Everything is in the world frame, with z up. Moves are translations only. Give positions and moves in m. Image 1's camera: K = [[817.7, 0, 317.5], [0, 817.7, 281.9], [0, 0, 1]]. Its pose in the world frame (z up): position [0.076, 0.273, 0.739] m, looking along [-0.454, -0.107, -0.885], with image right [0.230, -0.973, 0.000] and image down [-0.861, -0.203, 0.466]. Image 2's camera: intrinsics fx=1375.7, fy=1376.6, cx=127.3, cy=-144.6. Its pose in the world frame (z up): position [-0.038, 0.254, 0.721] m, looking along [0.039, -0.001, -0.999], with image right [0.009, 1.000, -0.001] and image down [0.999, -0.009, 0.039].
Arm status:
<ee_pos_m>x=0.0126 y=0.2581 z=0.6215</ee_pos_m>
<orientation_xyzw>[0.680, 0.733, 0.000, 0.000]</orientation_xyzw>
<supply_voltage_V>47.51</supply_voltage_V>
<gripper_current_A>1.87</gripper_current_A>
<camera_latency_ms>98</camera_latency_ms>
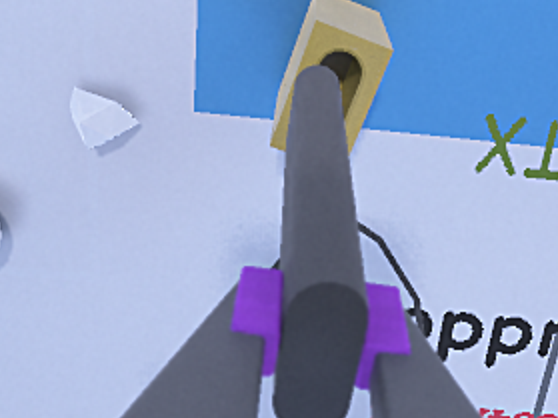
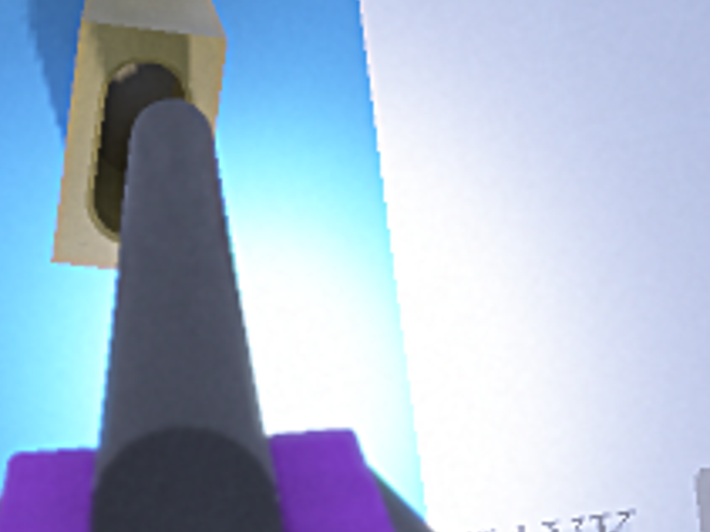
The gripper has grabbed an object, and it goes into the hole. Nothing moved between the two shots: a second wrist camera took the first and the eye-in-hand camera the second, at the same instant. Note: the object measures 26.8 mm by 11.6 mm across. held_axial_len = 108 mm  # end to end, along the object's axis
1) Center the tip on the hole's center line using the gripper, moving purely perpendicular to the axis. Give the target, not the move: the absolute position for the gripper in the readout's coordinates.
x=0.0121 y=0.2530 z=0.6215
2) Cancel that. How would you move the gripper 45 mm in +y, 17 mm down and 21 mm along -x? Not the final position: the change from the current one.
x=-0.0210 y=0.0450 z=-0.0170
